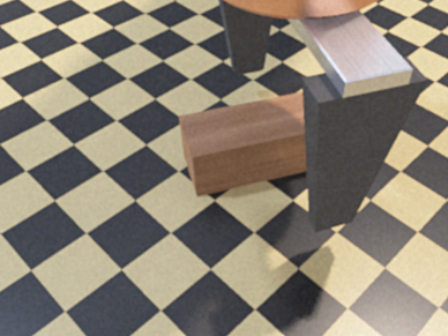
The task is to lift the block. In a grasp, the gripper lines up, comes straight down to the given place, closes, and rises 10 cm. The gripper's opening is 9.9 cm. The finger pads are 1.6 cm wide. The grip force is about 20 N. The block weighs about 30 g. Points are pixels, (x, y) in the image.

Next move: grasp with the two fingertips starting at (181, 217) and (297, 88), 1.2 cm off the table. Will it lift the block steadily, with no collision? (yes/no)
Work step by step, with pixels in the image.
Way in: clear.
The fingers overlap it by 1.4 cm from their tips.
Width at the pads: 5.8 cm
Once gripped, the pads press on it head-on.
Weight: about 30 g
Center of mass: (264, 140), 0.8 cm horizontally from the middle of where it's gripped
The pads can hold that.
Answer: yes
